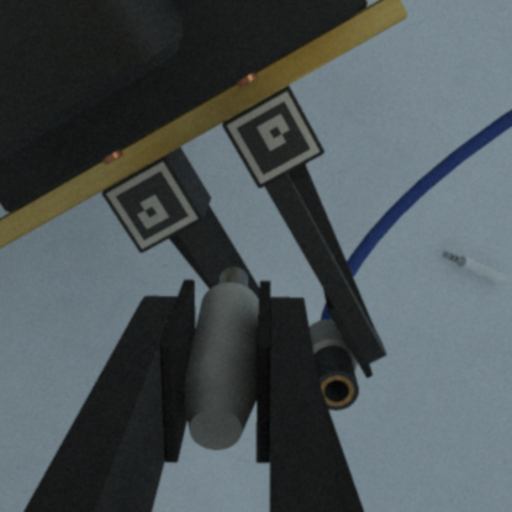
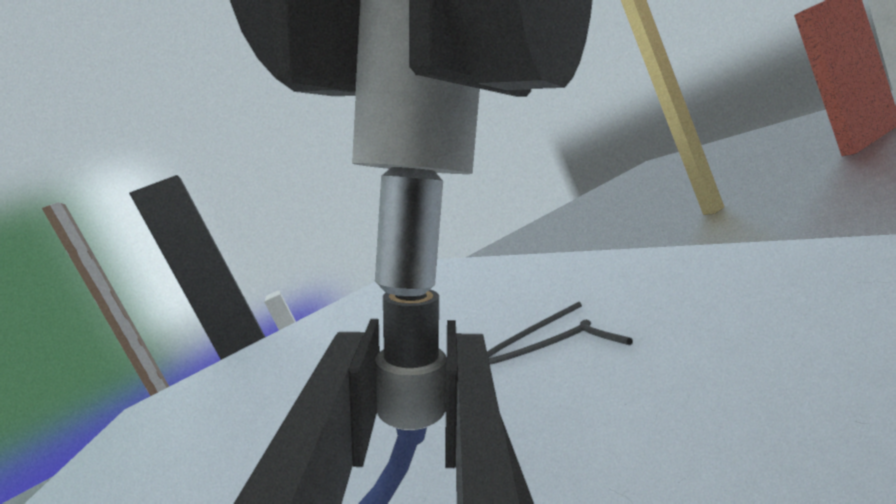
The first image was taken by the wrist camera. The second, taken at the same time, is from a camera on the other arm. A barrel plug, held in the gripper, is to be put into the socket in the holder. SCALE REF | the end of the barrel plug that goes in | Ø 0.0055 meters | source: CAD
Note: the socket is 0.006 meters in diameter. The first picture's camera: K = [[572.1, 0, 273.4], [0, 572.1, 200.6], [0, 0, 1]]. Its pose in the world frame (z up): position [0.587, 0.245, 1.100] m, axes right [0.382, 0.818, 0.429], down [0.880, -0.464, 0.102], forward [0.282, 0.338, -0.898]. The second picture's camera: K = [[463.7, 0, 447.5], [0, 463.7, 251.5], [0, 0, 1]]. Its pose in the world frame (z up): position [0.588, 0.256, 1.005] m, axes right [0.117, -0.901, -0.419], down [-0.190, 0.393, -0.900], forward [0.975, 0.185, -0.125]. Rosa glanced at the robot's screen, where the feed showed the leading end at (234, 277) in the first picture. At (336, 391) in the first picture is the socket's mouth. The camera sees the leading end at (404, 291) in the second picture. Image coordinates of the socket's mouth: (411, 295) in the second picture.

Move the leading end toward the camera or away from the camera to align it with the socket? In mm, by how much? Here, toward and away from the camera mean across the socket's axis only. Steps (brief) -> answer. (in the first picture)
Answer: The first picture: leading end at (234, 277), socket at (336, 391)
The second picture: leading end at (404, 291), socket at (411, 295)
Let g be the gap along the axis, d the offset away from the first picture's camera, and s the offset to the right in the first picture
s ≈ -20.1 mm
In the first picture it looks -23.8 mm out along the axis: 0.55 g + 0.83 d + 0.11 s = -23.8
In the second picture it looks 0.4 mm out along the axis: 0.94 g + 0.29 d + 0.16 s = 0.4
Solving: g = 14.9 mm, d = -35.9 mm
So: 35.9 mm away
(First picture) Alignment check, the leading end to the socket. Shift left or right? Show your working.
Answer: Leading end at (234, 277), socket at (336, 391)
Gap along the axis ≈ 14.9 mm
Pushed straight in, it lands at (238, 251)
Its miss has a component of 88.2 px left
Scale that way ≈ 4.4 px/mm
Offset = 88.2 / 4.4 = 20.0 mm
So: Right
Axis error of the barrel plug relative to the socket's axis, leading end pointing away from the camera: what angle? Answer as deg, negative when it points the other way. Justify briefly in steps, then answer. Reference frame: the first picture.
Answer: If it were straight, the barrel plug would be seen about 23° from end-on
It's seen about 30° from end-on
Its back end leans 30 - 23 = 7° away from the camera, so its leading end points toward the camera
So: -7
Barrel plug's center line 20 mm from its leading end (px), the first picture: (226, 339)
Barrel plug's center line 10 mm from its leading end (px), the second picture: (412, 180)
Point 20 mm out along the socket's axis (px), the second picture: (410, 187)
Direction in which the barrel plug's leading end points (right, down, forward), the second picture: [-0.08, 0.99, 0.13]
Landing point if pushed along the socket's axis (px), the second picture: (405, 434)
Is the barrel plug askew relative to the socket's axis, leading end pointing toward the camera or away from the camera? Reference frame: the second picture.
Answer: Toward
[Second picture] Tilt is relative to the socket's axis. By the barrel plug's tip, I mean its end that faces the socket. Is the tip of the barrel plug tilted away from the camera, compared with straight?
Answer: No
